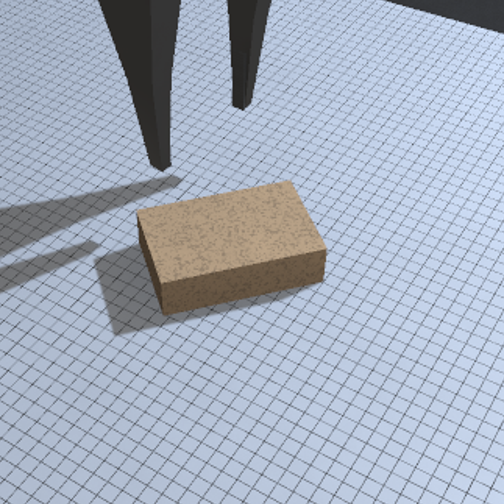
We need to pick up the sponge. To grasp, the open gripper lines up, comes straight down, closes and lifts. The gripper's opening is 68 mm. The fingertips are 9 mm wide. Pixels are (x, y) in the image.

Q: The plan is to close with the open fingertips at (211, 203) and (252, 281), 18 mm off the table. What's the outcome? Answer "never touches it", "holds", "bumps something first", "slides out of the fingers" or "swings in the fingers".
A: holds
